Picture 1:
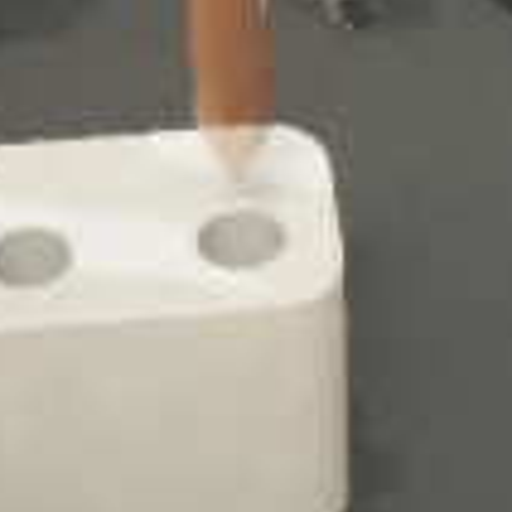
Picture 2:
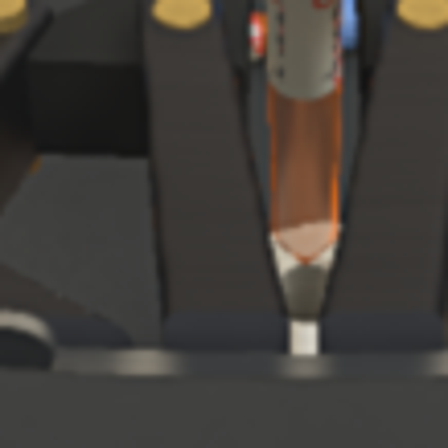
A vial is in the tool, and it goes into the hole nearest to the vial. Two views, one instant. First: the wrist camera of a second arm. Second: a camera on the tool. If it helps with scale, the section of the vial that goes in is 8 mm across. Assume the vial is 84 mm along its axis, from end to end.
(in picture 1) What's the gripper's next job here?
It's lined up and straight, so guide it straight in.
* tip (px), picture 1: [237, 170]
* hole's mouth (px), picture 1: [240, 234]
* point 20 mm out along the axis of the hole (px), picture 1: [231, 97]
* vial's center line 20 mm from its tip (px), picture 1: [228, 27]
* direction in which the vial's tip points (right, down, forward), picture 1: [0.00, 0.62, 0.78]
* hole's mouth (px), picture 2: [308, 290]
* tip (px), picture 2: [305, 257]
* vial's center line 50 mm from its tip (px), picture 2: [304, 25]
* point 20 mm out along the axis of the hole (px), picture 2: [308, 215]
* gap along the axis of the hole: 0.009 m
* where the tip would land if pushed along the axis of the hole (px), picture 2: [305, 290]
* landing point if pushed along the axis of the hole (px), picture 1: [241, 231]
